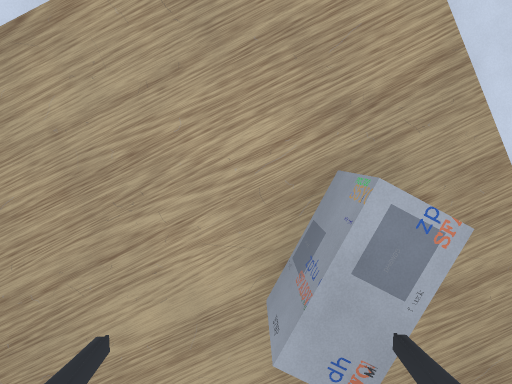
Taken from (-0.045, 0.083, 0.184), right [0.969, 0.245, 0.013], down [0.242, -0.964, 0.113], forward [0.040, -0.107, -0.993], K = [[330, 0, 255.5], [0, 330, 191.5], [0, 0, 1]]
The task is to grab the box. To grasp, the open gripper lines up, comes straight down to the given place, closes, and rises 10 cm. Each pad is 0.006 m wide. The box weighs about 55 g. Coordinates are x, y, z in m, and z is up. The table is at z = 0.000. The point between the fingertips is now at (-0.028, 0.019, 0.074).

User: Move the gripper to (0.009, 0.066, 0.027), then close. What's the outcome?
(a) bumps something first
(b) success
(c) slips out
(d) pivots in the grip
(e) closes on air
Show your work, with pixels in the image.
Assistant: Open fingertips: (247, 217) and (452, 217)
Their height above the table: 0.027 m
Way in: clear.
The fingers overlap it by 0.034 m from their tips.
Width at the pads: 0.047 m
Once gripped, the pads press on it about 20° from head-on.
Weight: about 55 g
Center of mass: (349, 271), 0.029 m horizontally from the middle of where it's gripped
The pads can hold that.
Answer: b
